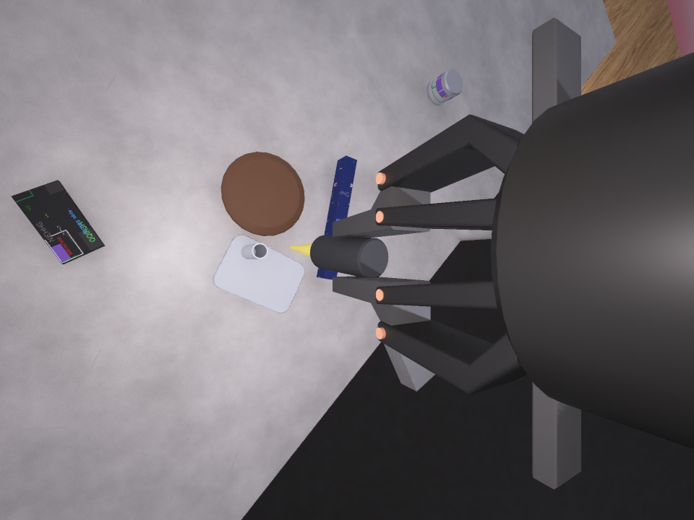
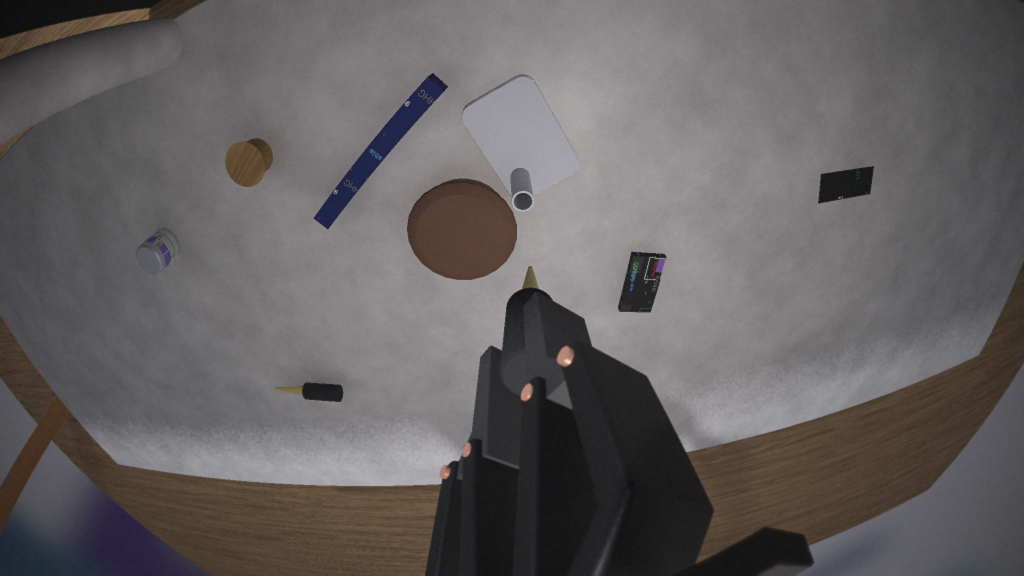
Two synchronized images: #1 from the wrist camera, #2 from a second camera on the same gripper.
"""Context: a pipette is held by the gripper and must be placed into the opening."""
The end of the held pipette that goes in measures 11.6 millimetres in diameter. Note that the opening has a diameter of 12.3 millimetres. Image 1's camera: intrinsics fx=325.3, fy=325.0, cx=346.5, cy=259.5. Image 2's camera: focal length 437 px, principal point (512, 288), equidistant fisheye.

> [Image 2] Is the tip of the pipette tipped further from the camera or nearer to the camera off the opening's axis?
further
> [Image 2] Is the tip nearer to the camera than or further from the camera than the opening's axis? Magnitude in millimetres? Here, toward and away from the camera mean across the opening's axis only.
0 mm
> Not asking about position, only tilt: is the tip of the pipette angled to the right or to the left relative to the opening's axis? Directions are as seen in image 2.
right
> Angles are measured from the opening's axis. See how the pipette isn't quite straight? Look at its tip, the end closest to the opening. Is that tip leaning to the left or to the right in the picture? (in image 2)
Right
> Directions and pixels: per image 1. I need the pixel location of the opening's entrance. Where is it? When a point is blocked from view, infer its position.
(260, 250)
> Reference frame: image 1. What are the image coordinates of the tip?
(290, 247)
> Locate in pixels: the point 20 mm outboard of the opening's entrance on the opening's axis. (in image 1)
(266, 250)
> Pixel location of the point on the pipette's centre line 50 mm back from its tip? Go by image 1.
(331, 253)
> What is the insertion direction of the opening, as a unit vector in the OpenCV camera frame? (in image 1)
[-0.49, 0.00, 0.87]
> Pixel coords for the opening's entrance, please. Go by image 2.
(523, 201)
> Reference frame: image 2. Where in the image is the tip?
(530, 267)
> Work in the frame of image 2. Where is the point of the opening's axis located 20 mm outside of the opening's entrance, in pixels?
(524, 214)
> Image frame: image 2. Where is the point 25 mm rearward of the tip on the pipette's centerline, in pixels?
(530, 290)
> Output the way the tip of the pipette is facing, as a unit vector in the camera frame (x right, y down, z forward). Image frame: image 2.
[0.04, -0.44, 0.90]
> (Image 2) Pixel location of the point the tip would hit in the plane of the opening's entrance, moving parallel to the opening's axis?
(522, 201)
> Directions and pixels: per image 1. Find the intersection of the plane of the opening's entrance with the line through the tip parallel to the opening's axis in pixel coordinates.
(260, 250)
